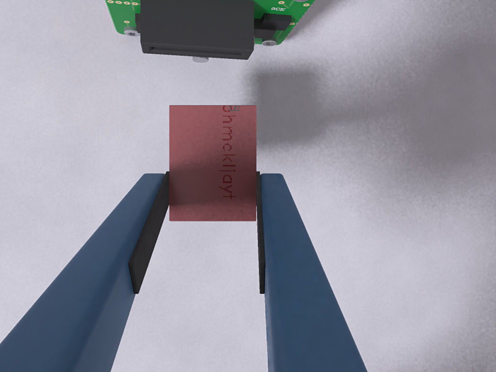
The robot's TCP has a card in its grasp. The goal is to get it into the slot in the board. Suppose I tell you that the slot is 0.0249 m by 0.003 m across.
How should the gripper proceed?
Roll the card 11° clockwise, as seen from its tail end. Move the card 4 mm left. Then push it straight in.
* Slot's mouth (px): (197, 52)
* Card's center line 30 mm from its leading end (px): (213, 213)
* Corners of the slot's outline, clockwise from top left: (151, 47), (243, 53), (241, 57), (151, 51)
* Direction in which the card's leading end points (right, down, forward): [0.00, -1.00, -0.01]
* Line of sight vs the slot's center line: 71°
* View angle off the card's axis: 79°
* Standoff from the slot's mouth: 15 mm
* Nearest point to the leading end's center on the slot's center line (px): (197, 105)
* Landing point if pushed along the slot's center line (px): (213, 53)
